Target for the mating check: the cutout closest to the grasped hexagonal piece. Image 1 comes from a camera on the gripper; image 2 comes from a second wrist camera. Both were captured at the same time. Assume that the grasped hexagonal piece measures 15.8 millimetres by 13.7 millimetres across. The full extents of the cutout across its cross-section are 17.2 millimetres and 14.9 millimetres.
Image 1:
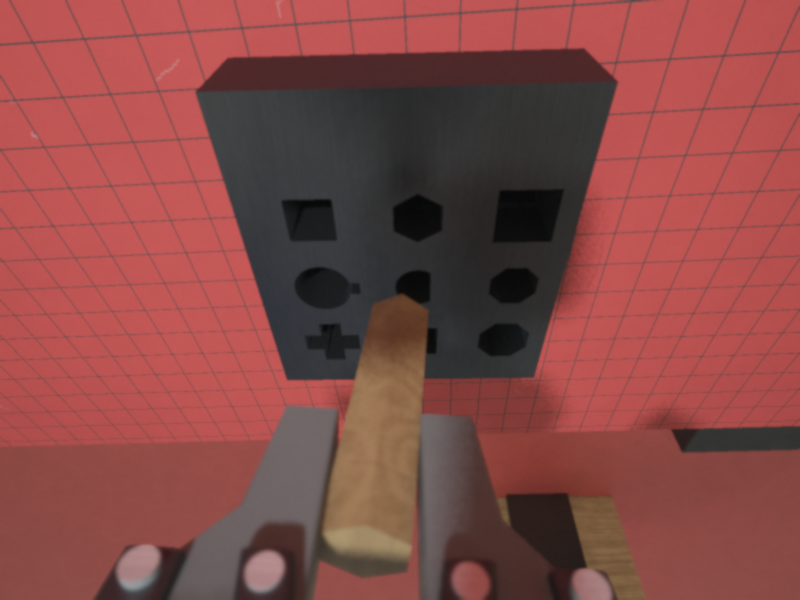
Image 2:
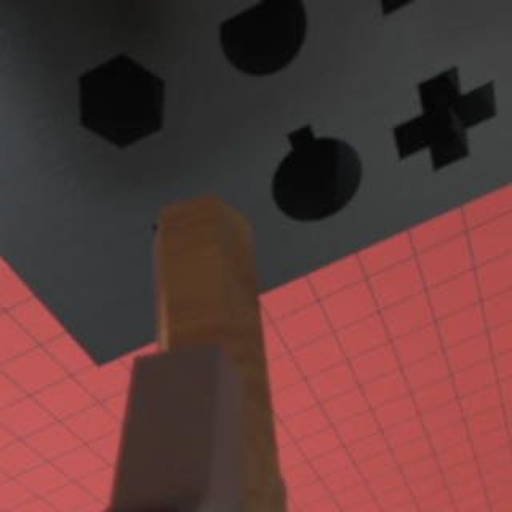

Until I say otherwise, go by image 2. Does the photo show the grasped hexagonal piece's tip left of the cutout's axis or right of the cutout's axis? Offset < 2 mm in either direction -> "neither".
right
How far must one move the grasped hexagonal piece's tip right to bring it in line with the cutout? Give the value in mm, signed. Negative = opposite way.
-8
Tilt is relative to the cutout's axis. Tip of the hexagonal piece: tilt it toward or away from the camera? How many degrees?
Away, 7°
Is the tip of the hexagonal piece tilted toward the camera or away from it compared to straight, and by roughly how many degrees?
Toward the camera, 7°
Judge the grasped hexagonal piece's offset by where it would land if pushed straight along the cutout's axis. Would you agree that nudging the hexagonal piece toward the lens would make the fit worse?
No
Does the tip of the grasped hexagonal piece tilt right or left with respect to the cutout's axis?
right
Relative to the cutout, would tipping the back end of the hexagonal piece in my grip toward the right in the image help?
Yes
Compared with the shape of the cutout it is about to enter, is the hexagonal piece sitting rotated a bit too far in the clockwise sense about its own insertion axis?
Yes
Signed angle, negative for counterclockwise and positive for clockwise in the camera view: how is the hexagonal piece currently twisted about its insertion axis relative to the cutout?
6°
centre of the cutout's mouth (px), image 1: x=417, y=219
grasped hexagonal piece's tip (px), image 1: x=399, y=319
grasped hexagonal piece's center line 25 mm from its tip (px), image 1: x=388, y=391
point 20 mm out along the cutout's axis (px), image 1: x=419, y=260
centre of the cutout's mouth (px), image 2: x=122, y=103
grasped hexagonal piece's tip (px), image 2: x=200, y=233
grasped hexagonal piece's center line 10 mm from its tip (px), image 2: x=204, y=283
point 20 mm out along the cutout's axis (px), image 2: x=135, y=167
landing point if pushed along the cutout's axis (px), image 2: x=169, y=112
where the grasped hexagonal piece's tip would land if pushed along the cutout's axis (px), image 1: x=400, y=237
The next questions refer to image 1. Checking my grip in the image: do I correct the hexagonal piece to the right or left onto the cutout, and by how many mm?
Right, 5 mm
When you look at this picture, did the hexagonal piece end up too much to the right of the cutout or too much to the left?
left
